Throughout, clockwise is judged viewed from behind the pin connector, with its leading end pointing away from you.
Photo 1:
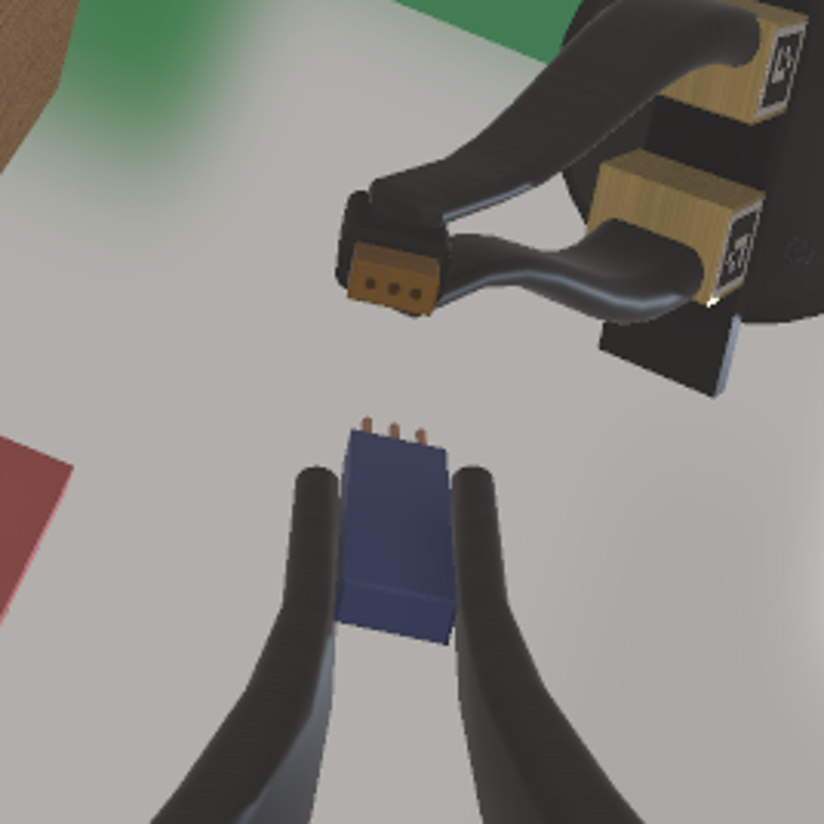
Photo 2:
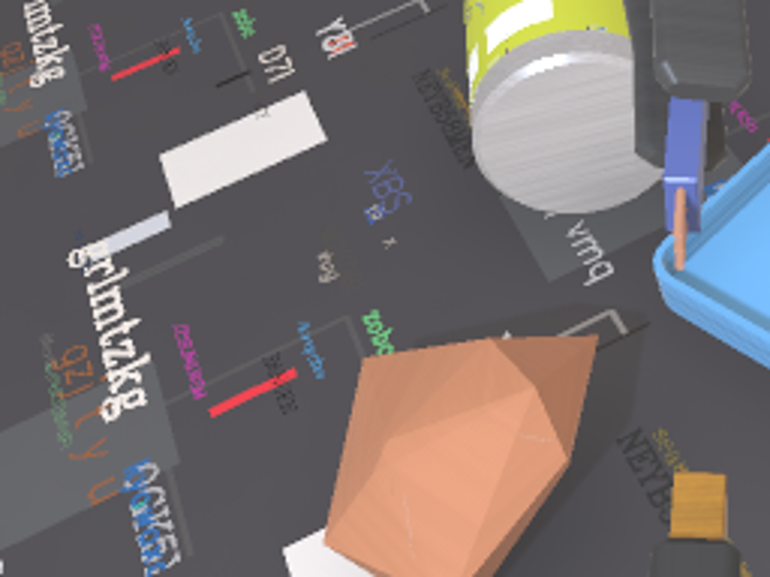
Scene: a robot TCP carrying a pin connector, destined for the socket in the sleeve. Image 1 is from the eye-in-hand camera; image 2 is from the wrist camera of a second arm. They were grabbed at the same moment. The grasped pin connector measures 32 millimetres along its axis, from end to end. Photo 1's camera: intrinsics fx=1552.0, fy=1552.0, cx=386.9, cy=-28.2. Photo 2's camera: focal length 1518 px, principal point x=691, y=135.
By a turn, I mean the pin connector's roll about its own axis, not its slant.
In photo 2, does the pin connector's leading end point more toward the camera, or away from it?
Toward

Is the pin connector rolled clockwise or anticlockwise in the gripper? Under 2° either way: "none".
Clockwise
